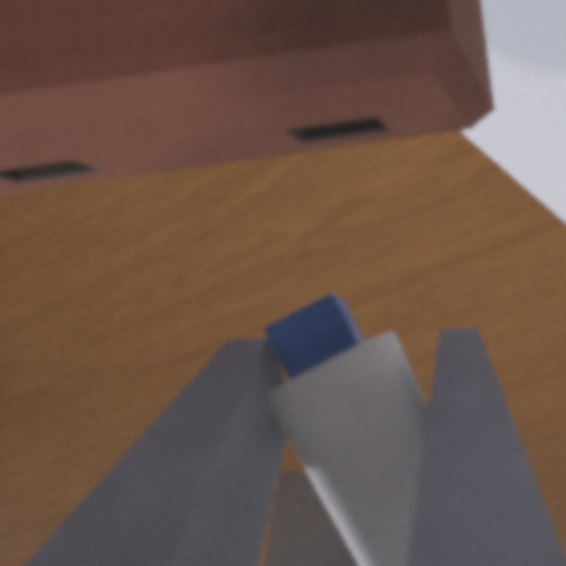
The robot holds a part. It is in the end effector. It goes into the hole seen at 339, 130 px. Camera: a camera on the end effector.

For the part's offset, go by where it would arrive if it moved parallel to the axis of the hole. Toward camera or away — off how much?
8.4 mm away from the camera.

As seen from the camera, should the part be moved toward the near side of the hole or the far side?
near

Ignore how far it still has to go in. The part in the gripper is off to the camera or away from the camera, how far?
Away from the camera, 8.4 mm.

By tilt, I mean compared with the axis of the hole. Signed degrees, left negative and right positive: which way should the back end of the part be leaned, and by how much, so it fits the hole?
-19°

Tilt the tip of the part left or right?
Right

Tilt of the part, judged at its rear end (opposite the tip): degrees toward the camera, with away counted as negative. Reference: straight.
9°

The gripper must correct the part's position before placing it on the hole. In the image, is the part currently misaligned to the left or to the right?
To the left
